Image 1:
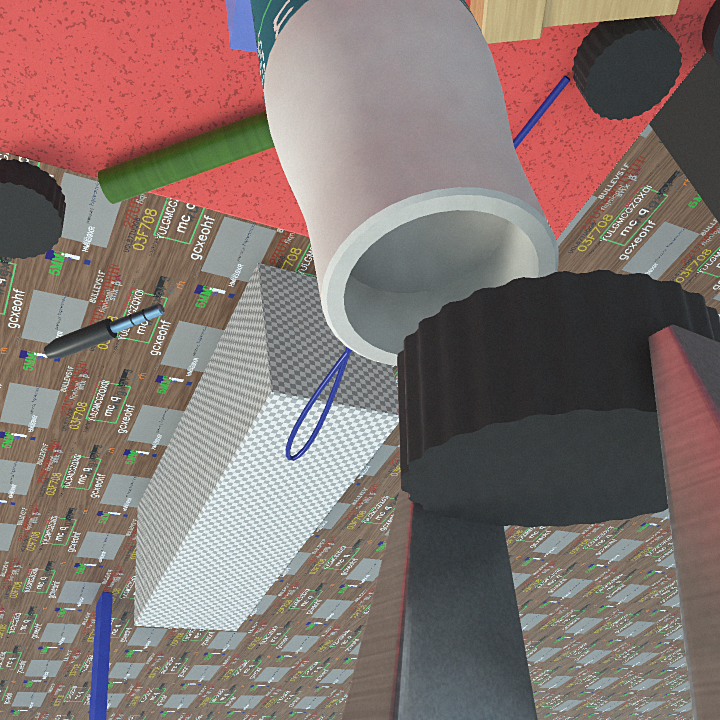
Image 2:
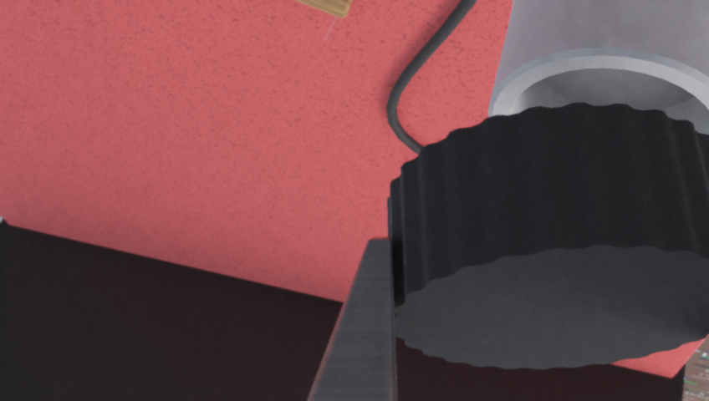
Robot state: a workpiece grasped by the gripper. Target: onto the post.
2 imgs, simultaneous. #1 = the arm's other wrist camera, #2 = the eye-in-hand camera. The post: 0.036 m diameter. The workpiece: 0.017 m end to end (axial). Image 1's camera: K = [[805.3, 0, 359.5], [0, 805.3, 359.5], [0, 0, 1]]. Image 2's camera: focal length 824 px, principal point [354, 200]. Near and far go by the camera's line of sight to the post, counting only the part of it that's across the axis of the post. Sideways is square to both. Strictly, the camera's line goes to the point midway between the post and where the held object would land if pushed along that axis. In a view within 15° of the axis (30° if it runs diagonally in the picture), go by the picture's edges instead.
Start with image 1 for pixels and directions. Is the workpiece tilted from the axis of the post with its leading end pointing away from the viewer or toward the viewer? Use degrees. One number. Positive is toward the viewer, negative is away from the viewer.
10
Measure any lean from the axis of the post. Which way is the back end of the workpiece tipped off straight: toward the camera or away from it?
The back end is tipped away from the camera.
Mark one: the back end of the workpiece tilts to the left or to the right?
left
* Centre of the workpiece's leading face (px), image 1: [553, 358]
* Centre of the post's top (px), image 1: [441, 290]
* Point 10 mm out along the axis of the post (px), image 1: [457, 338]
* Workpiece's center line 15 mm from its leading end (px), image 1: [567, 464]
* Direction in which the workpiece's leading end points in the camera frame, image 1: [0.00, -0.88, 0.47]
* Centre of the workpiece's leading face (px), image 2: [549, 195]
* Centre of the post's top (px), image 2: [608, 133]
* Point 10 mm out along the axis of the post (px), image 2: [599, 190]
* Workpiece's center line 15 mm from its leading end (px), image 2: [563, 304]
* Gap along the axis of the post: 17.7 mm
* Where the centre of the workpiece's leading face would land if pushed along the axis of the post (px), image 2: [569, 88]
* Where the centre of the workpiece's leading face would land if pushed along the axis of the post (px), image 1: [516, 270]
